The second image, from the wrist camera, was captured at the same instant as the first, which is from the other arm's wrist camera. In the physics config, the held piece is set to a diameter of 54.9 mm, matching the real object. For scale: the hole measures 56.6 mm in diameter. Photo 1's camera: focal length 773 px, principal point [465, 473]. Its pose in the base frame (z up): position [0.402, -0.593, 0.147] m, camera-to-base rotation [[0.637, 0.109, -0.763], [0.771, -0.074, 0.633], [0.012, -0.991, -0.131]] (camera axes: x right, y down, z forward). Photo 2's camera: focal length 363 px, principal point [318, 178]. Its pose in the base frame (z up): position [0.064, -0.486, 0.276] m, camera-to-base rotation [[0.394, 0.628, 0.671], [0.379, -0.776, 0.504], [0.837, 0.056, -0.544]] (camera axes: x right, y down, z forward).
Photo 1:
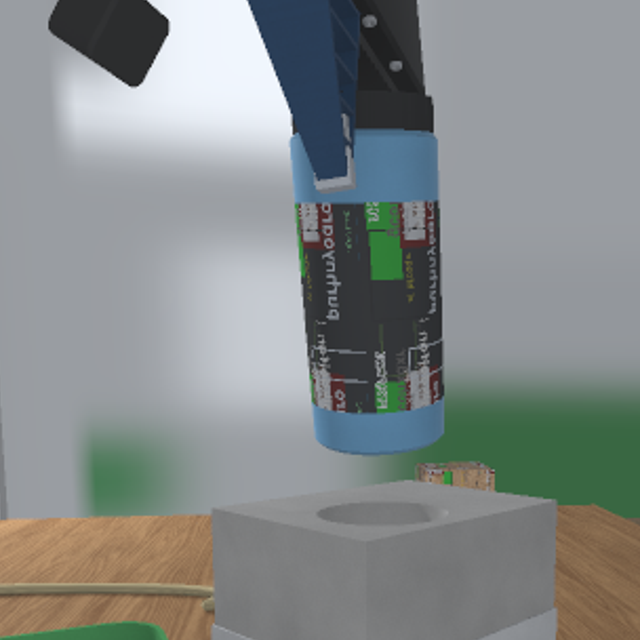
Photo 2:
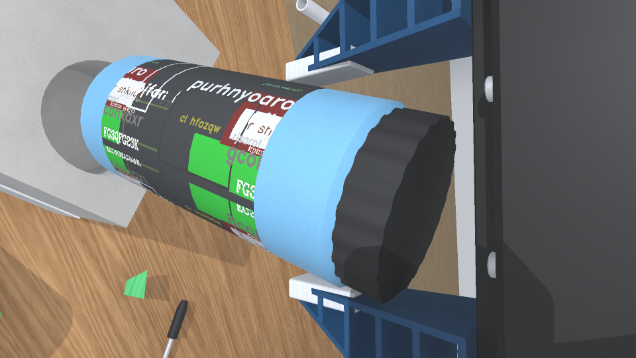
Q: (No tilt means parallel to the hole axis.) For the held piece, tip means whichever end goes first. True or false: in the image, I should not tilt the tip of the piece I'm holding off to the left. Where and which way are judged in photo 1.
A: False
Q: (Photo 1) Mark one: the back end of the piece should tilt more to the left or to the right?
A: right
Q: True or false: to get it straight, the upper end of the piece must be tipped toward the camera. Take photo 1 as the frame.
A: False
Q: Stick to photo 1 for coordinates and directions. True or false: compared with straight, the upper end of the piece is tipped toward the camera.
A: True
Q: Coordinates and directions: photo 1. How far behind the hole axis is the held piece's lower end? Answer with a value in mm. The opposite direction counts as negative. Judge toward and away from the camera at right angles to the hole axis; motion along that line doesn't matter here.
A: -0.9
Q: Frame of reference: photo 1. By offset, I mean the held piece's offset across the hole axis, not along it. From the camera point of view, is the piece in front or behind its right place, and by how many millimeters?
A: In front, 0.9 mm
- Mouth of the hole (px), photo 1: [382, 512]
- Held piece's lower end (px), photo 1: [380, 435]
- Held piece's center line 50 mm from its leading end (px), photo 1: [373, 317]
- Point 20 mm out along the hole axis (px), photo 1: [382, 466]
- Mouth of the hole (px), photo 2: [107, 119]
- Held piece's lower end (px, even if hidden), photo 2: [144, 118]
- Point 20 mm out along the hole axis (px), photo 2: [129, 117]
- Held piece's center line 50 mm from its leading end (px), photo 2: [220, 144]
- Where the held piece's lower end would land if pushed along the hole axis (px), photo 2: [106, 121]
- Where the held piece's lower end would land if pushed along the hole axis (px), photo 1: [380, 513]
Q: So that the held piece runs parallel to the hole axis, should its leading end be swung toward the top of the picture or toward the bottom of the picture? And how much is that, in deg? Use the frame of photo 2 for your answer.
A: Down, 13°
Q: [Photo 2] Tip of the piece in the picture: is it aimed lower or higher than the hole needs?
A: higher
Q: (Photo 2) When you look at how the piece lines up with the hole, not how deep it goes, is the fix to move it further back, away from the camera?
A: Yes
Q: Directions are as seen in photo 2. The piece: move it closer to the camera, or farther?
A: Farther
